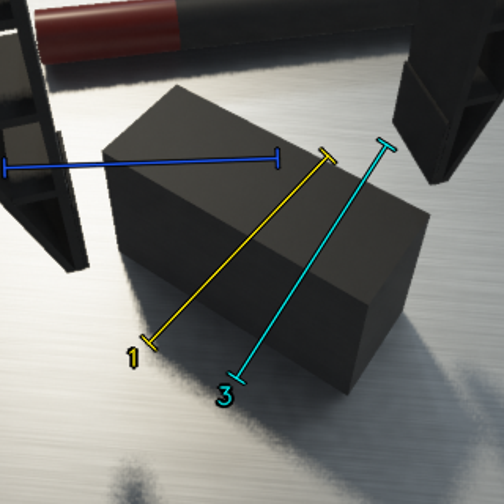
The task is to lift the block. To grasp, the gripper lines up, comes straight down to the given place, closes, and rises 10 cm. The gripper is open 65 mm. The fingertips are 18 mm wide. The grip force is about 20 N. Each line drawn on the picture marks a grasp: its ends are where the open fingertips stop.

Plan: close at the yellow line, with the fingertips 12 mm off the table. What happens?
It's held firmly, and lifts cleanly.
